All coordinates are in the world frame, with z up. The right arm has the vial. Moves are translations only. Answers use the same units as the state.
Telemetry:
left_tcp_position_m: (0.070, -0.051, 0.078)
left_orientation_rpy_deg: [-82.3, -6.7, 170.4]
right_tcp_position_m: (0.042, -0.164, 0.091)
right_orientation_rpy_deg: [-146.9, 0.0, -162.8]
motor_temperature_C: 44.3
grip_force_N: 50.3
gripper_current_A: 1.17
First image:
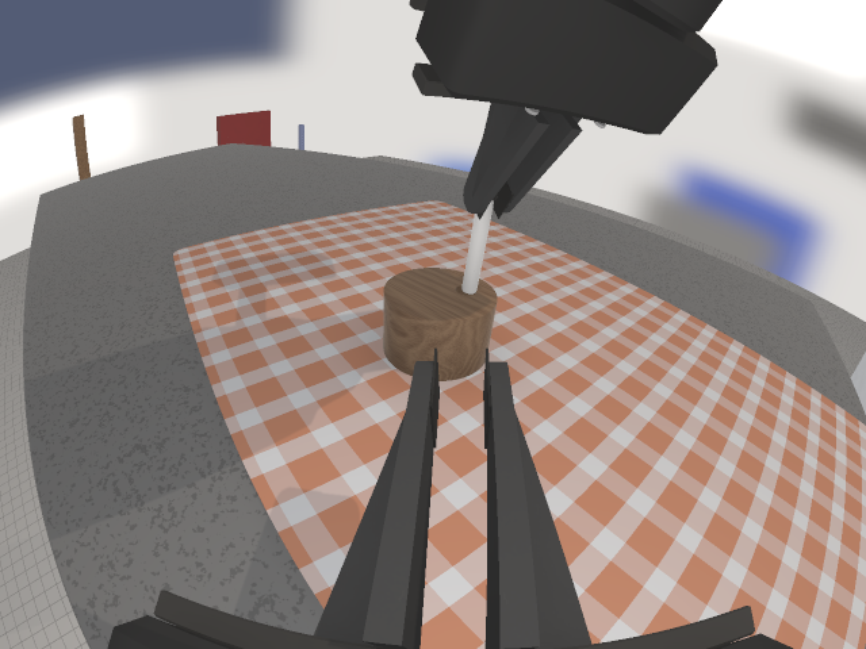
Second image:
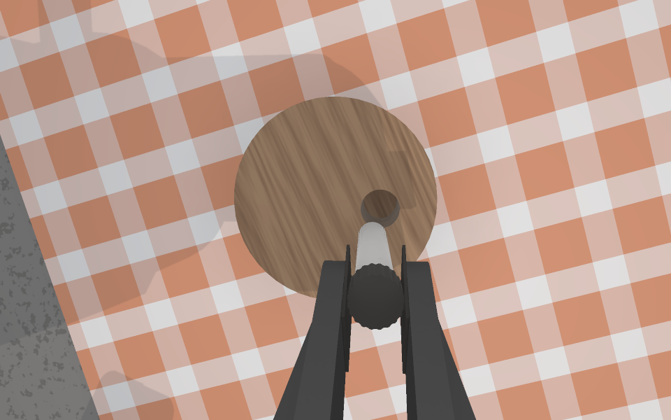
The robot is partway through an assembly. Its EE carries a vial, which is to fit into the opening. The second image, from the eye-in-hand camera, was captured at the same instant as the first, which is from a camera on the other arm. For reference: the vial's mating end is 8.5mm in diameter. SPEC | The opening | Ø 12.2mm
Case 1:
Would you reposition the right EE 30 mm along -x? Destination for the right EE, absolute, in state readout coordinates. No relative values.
(0.012, -0.164, 0.091)
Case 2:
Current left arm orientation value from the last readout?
[-82.3, -6.7, 170.4]
